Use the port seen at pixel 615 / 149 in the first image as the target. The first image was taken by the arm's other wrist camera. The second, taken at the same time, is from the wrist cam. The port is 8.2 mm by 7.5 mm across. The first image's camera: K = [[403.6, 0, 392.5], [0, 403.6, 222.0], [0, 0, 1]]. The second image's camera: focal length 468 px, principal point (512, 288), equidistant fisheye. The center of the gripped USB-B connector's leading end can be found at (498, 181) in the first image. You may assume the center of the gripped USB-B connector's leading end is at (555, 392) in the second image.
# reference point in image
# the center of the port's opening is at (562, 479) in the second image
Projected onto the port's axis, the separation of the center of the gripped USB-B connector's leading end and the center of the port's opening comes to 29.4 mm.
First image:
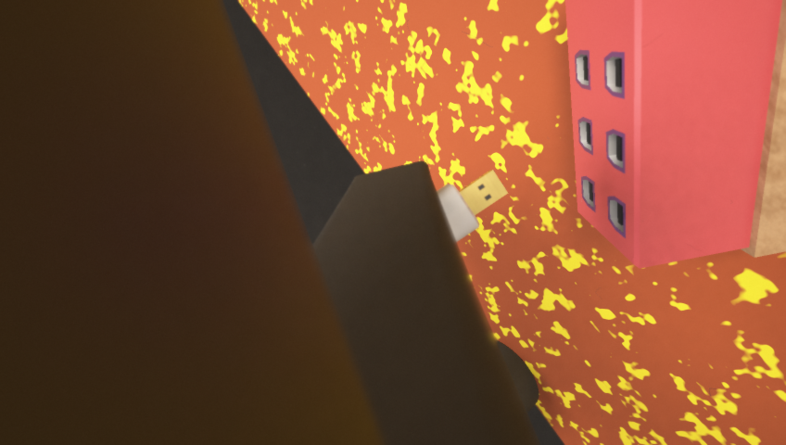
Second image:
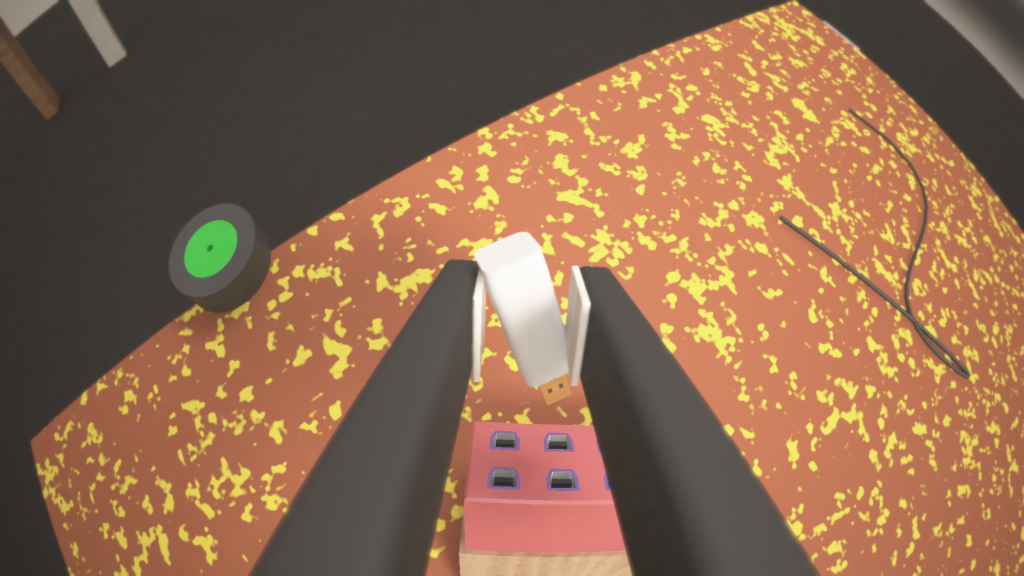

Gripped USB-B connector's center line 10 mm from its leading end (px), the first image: (469, 200)
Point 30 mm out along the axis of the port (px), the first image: (501, 175)
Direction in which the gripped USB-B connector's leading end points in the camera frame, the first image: [0.83, -0.56, -0.05]
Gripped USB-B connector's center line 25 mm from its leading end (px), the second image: (534, 333)
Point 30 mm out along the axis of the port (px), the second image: (574, 410)
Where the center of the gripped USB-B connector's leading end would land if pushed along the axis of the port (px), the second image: (546, 460)
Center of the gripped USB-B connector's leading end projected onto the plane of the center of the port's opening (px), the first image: (600, 158)
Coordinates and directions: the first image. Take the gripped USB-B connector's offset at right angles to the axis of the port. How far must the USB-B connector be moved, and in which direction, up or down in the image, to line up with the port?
1 mm up
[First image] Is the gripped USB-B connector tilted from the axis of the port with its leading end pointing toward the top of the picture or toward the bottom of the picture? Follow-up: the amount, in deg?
22 degrees up
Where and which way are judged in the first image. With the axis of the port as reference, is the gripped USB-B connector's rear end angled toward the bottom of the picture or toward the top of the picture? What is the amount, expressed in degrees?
22 degrees down
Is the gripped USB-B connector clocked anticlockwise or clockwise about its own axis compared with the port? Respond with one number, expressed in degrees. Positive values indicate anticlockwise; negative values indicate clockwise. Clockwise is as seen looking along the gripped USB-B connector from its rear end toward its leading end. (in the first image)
18
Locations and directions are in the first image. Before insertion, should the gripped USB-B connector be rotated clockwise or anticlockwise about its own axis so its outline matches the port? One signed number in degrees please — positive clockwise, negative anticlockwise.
18
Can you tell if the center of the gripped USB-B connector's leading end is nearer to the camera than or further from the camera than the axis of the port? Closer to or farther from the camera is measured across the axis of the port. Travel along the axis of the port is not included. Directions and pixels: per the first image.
Further
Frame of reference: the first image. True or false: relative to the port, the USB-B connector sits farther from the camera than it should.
True
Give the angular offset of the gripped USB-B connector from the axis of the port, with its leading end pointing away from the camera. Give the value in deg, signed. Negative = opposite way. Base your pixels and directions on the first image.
4
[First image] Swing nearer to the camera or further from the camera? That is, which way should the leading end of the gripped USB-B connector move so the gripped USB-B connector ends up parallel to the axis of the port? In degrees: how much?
4 degrees nearer
